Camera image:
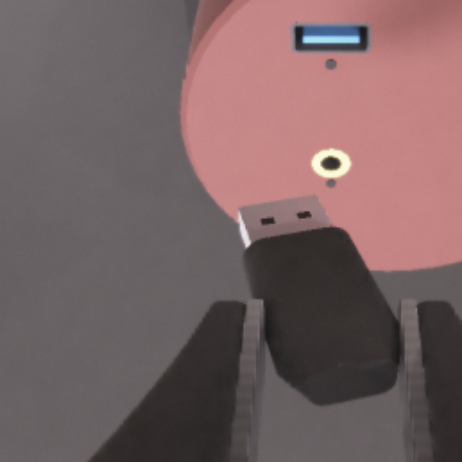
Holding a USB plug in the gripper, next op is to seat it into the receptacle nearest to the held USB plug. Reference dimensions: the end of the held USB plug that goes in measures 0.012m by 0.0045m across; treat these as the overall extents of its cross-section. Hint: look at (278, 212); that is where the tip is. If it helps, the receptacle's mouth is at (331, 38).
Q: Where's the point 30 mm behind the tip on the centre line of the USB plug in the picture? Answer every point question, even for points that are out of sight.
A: (330, 331)
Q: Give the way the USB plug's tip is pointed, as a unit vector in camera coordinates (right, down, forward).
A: [-0.26, -0.49, 0.83]
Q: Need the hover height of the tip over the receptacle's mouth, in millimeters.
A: 34.9 mm
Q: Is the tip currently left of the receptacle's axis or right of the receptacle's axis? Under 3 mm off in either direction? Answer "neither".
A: Left
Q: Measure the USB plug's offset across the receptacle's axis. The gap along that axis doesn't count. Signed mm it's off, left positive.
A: 7.5 mm
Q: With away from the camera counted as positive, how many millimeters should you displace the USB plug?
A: -6.7 mm
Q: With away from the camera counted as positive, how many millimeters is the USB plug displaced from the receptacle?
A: 6.7 mm
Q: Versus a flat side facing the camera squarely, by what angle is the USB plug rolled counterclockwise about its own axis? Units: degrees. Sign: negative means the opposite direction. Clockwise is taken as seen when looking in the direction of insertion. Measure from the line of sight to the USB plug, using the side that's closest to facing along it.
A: -16
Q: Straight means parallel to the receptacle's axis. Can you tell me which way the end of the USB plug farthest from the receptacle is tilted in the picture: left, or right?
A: Right
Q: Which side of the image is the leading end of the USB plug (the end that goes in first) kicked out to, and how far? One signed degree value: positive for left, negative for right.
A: 14°
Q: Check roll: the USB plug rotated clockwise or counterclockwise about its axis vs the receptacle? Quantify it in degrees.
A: 0°
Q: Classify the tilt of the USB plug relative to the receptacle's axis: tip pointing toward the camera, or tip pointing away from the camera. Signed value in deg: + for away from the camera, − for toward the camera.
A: 18
